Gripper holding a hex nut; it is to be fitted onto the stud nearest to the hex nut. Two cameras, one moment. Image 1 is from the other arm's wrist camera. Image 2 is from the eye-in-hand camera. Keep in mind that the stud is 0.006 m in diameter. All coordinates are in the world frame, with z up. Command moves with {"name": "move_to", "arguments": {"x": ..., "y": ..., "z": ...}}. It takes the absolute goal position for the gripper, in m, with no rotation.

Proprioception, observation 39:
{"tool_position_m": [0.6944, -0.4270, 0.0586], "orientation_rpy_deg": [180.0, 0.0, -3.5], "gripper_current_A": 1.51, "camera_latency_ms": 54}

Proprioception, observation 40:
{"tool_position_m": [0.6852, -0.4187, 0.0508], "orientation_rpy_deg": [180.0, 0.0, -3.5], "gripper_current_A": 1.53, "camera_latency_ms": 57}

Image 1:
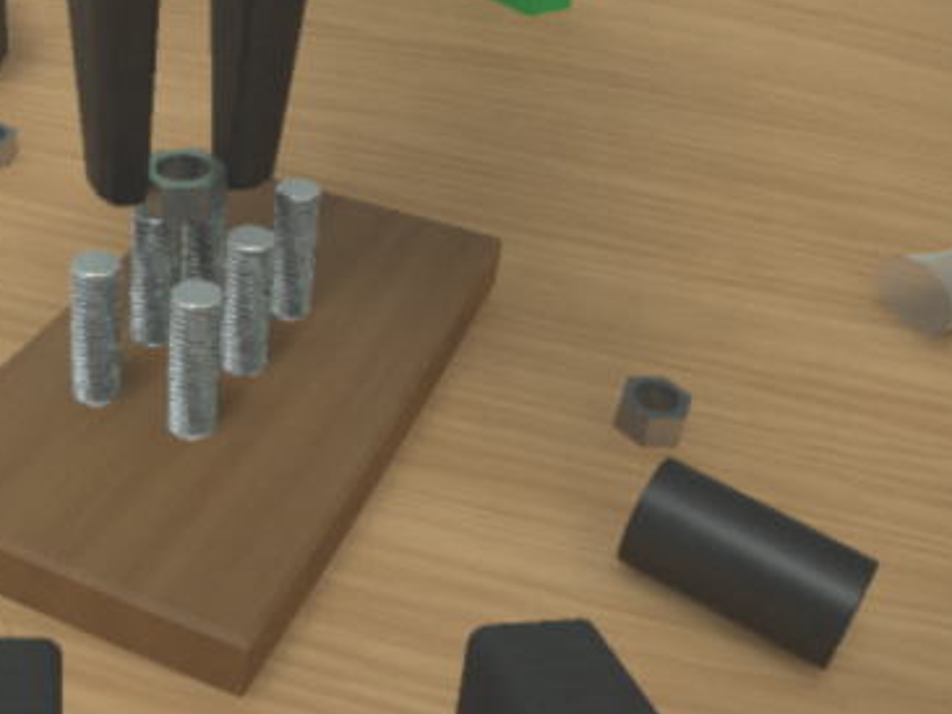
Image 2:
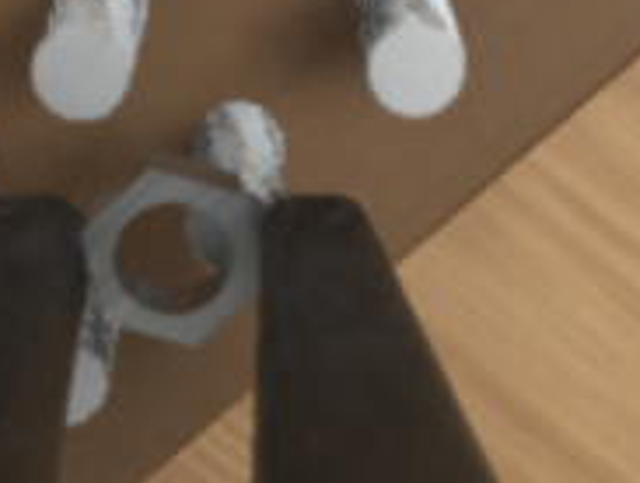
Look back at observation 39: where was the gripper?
[0.6944, -0.4270, 0.0586]
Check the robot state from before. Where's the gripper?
[0.6852, -0.4187, 0.0508]
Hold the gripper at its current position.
{"name": "move_to", "arguments": {"x": 0.6852, "y": -0.4187, "z": 0.0508}}
